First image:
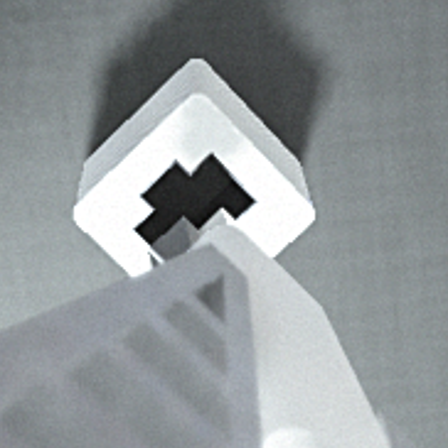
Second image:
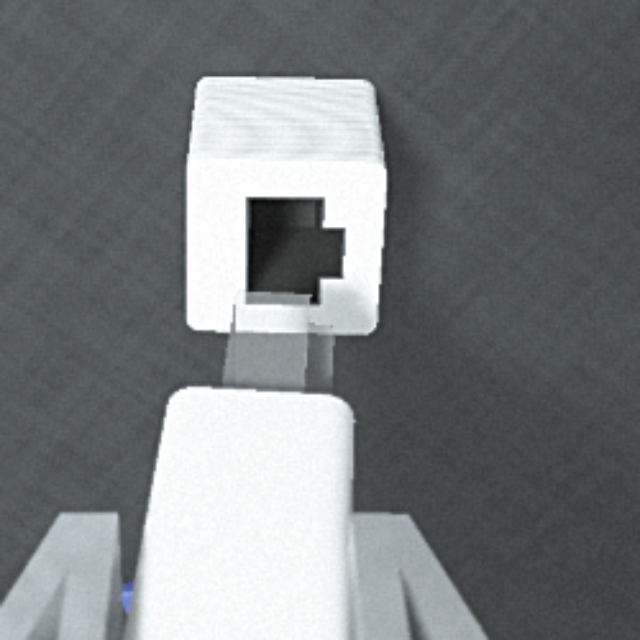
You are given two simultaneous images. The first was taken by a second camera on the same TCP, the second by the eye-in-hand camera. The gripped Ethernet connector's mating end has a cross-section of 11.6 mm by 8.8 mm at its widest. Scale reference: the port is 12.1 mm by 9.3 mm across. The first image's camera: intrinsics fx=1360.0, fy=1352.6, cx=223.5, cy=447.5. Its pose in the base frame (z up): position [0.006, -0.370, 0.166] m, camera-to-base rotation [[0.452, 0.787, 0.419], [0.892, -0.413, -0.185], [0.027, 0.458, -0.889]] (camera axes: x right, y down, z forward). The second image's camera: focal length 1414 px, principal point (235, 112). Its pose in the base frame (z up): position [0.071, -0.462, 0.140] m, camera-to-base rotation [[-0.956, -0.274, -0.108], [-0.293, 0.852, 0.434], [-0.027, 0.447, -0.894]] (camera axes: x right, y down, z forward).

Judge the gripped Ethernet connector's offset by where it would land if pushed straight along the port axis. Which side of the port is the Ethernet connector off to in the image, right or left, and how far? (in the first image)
Right, 0.8 mm
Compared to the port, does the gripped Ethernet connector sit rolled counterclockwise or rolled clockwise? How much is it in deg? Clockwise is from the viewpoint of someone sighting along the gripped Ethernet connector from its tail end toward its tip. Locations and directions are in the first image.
Counterclockwise, 1°
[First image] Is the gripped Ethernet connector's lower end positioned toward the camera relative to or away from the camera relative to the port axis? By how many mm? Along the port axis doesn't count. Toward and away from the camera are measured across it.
Away, 0.8 mm
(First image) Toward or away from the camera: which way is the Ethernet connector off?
Away from the camera
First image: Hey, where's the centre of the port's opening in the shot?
(194, 215)
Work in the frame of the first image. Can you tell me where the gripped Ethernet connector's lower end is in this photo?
(203, 268)
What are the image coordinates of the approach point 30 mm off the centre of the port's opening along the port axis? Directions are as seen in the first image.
(196, 315)
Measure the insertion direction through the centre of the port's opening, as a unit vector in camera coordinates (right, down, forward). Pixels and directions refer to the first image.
[-0.03, -0.46, 0.89]
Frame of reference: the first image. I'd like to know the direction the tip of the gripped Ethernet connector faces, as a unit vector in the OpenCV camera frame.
[-0.11, -0.46, 0.88]
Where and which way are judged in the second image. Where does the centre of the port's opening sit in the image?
(284, 251)
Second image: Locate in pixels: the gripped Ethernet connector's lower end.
(272, 342)
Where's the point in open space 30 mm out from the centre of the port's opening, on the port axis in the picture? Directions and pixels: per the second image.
(285, 449)
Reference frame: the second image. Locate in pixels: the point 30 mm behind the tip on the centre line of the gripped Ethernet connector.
(245, 608)
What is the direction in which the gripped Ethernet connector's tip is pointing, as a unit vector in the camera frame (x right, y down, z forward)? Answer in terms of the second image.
[0.09, -0.50, 0.86]
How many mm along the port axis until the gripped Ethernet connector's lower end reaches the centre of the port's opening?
15.3 mm
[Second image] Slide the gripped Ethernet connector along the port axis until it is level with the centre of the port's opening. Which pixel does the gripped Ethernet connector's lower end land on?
(272, 251)
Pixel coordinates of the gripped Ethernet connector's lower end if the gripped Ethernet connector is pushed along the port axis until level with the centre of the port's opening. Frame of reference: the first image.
(201, 222)
